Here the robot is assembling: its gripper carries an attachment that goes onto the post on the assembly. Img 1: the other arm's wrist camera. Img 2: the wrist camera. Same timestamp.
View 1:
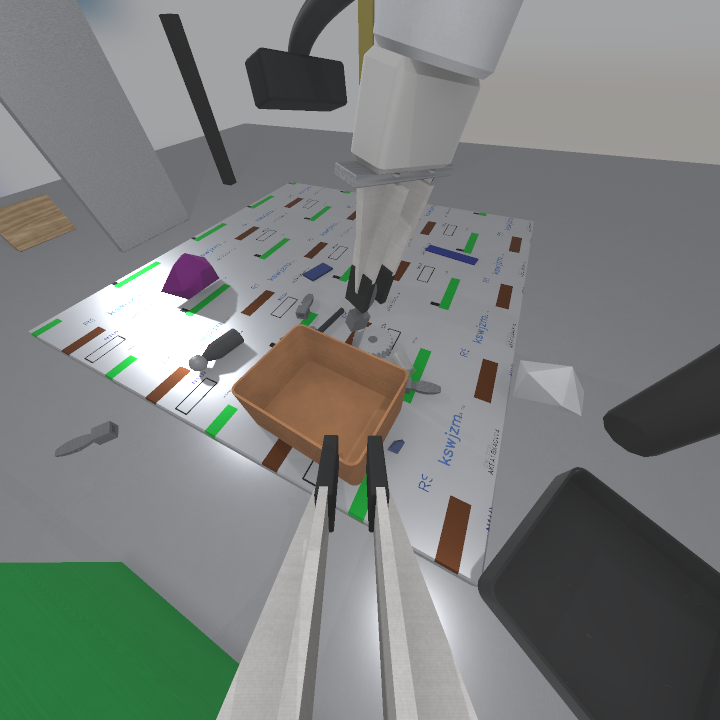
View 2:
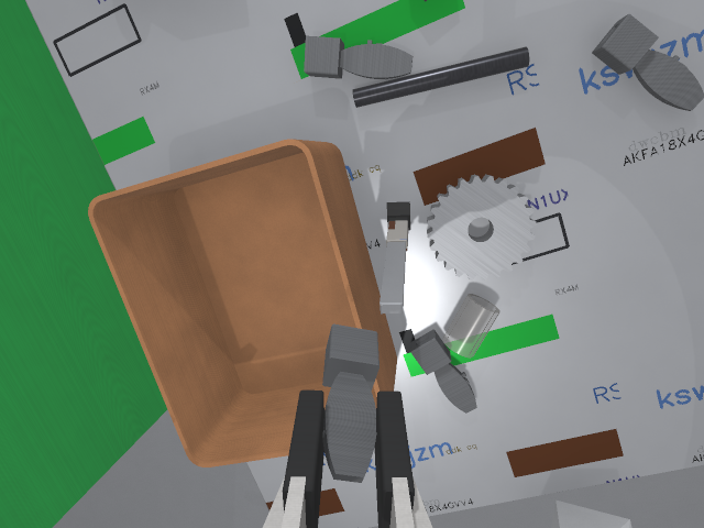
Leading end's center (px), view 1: x=355, y=325
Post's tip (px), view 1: x=360, y=328
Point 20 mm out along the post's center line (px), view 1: x=364, y=318
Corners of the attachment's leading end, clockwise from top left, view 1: x=344, y=321, x=359, y=318, x=365, y=328, x=351, y=332
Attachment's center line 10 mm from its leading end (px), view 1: x=357, y=319
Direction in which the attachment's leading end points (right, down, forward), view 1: [-0.27, 0.51, 0.82]
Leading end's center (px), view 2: x=351, y=341
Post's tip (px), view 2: x=391, y=309
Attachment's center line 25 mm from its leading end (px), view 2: x=350, y=389
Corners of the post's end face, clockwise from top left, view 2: x=379, y=303, x=402, y=303, x=402, y=314, x=380, y=314
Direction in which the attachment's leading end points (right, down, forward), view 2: [-0.01, -0.52, 0.86]
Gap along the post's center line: 20.7 mm
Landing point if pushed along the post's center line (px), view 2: x=357, y=310
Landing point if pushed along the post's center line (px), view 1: x=352, y=335

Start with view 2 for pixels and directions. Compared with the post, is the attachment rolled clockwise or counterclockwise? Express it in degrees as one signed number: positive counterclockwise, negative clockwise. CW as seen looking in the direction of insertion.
-18

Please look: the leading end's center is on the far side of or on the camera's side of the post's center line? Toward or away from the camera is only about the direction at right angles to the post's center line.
Far side

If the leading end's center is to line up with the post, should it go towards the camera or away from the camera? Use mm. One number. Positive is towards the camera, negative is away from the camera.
3.2

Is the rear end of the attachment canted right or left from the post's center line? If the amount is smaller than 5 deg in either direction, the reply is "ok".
Right

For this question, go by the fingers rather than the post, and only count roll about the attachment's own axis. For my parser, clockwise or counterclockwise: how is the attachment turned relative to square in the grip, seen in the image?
clockwise

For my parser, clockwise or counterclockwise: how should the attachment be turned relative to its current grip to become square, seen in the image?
counterclockwise

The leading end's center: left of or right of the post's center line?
Left

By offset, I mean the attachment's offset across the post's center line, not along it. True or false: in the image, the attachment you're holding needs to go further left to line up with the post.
False
